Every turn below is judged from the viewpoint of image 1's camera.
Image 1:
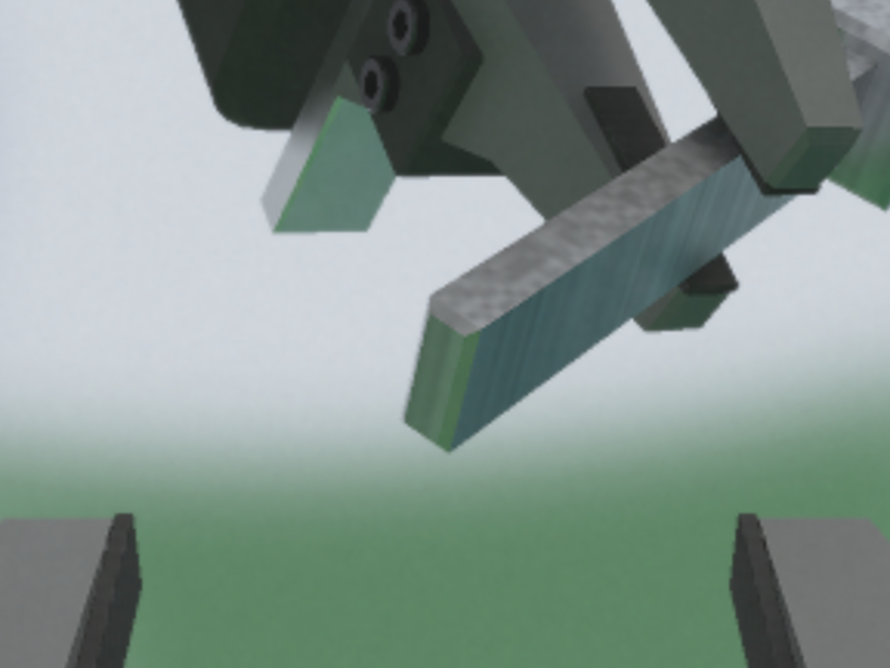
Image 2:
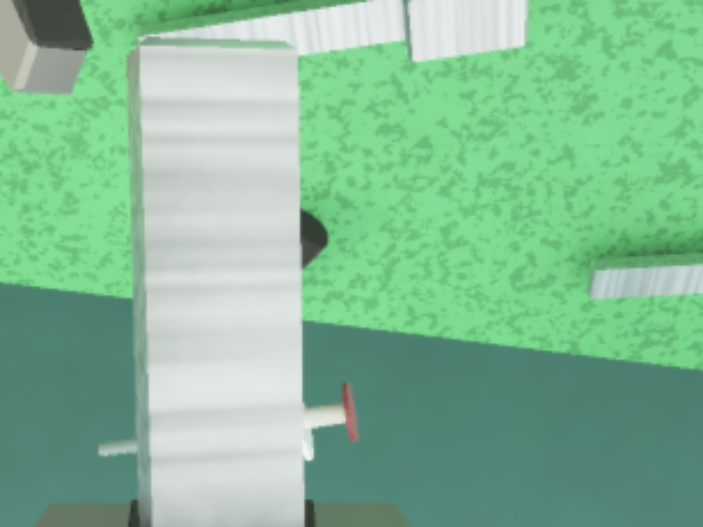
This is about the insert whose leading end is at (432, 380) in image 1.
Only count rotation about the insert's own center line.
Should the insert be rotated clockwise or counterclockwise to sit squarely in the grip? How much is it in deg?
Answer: 16 degrees clockwise
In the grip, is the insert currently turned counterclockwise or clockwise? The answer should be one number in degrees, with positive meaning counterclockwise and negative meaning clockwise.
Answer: +16
